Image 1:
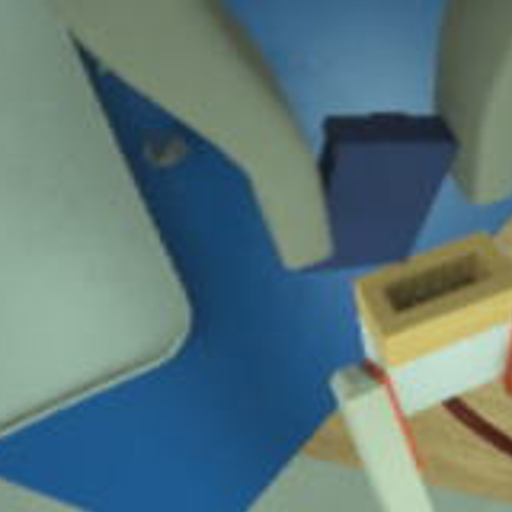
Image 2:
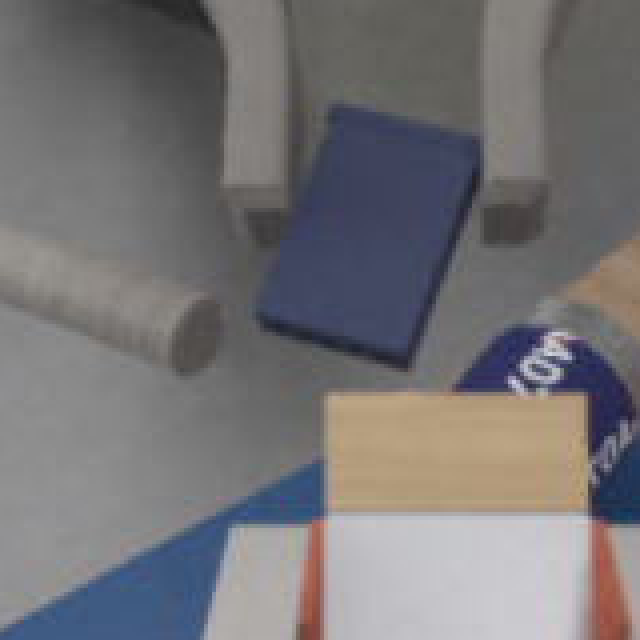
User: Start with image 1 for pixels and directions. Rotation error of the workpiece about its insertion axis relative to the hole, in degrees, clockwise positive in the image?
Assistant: +5
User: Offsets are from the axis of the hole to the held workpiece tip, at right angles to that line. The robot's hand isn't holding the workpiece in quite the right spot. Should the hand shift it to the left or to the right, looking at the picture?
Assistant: It should shift it to the right.
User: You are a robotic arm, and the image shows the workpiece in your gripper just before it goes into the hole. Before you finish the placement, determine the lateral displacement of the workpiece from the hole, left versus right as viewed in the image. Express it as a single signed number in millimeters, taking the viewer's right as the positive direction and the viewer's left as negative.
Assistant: -14 mm
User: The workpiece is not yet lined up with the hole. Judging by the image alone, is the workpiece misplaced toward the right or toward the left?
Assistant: Toward the left
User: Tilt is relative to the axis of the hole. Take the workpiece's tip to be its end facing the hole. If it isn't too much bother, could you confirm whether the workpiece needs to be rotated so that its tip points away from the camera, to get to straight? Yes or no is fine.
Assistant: Yes
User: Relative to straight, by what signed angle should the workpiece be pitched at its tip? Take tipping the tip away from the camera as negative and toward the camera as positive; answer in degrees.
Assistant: -6°
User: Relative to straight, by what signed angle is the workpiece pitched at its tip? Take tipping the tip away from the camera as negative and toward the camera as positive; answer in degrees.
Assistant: +6°
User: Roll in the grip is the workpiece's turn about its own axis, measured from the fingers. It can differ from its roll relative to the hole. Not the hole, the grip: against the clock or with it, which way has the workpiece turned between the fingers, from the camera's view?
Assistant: with
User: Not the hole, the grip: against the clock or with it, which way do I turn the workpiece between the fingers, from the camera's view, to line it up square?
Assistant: against
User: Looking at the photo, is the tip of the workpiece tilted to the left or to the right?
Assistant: To the left.
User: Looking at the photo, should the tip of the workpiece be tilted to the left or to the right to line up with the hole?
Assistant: To the right.
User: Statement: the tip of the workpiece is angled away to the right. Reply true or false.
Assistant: false
